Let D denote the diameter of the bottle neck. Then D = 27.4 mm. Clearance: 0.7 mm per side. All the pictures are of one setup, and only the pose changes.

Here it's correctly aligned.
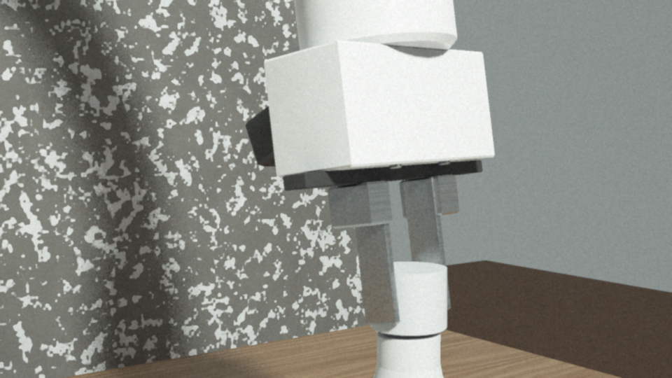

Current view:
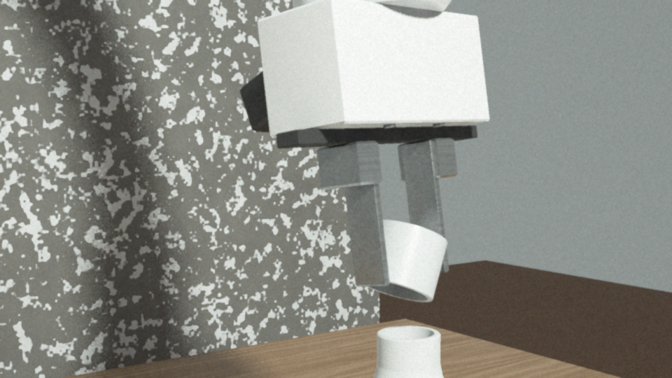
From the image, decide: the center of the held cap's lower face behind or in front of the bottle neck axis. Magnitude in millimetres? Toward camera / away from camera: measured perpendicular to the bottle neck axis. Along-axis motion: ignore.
in front, 5 mm

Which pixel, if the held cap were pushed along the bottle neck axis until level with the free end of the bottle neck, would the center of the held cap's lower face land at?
(394, 335)

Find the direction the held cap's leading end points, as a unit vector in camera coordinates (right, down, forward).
[-0.28, 0.93, -0.25]

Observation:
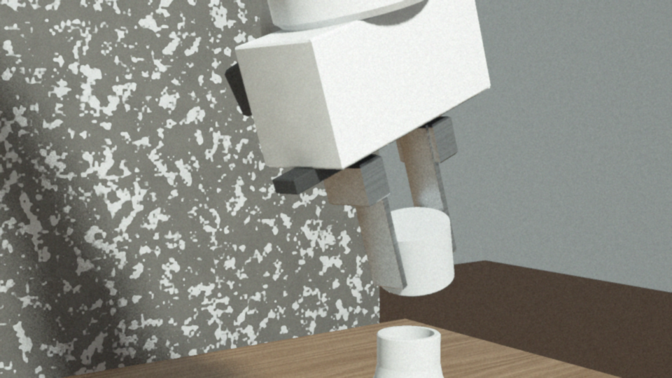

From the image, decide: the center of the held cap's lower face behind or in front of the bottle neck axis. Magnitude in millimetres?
behind, 5 mm

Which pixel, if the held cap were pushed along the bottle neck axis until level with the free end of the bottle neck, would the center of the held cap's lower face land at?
(416, 330)

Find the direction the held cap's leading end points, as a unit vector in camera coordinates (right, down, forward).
[0.12, 0.91, 0.39]

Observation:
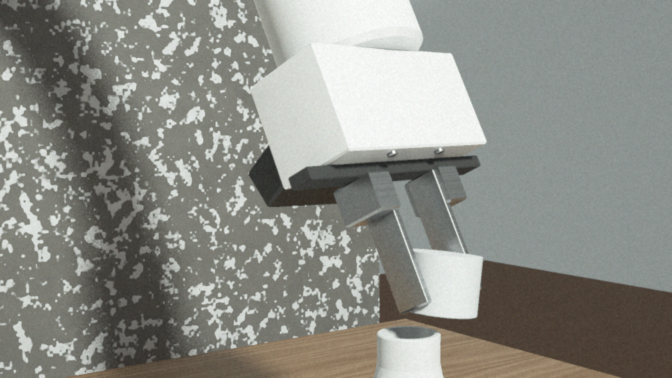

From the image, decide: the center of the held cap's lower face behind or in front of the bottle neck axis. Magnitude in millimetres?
behind, 5 mm

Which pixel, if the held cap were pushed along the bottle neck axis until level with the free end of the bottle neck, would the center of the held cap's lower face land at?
(438, 330)

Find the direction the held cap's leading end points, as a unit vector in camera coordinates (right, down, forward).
[-0.10, 0.99, 0.00]

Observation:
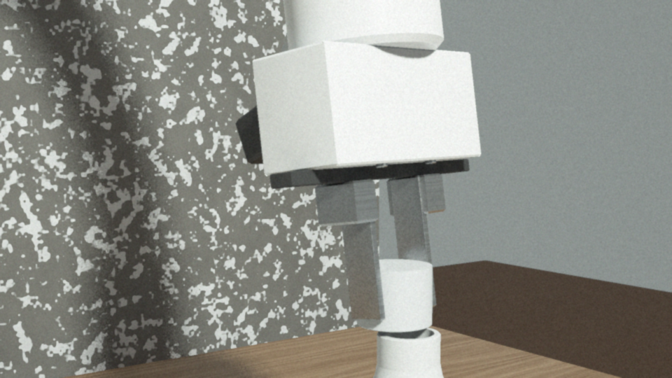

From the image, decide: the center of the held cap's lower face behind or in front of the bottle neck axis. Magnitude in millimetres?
behind, 5 mm

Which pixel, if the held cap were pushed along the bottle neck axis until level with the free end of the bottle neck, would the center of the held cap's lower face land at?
(394, 329)

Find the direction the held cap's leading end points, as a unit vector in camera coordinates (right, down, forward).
[0.01, 1.00, 0.08]

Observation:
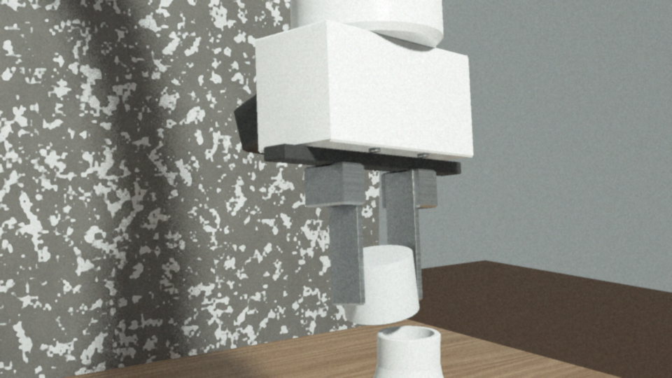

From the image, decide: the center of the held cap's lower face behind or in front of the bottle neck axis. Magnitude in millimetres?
behind, 8 mm

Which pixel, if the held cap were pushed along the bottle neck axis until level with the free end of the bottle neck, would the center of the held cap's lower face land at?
(382, 328)

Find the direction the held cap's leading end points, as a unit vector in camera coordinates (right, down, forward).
[0.13, 0.97, 0.19]

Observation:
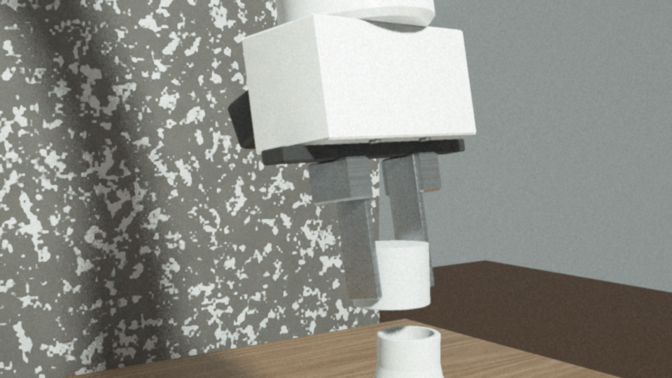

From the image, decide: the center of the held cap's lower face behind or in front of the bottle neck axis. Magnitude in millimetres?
in front, 1 mm

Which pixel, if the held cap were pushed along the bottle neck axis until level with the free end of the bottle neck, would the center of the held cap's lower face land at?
(391, 333)

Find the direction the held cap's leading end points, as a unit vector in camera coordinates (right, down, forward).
[0.03, 1.00, 0.04]

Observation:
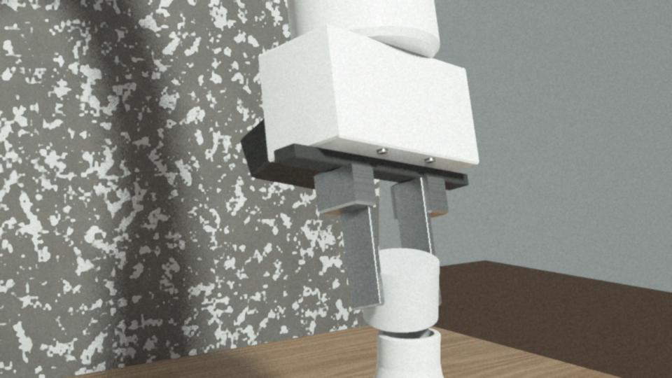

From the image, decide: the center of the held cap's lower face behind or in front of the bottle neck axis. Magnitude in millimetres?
behind, 6 mm

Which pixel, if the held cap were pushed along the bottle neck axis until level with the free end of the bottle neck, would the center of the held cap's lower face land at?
(400, 329)

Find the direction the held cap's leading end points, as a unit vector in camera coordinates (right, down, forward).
[0.01, 0.96, 0.28]
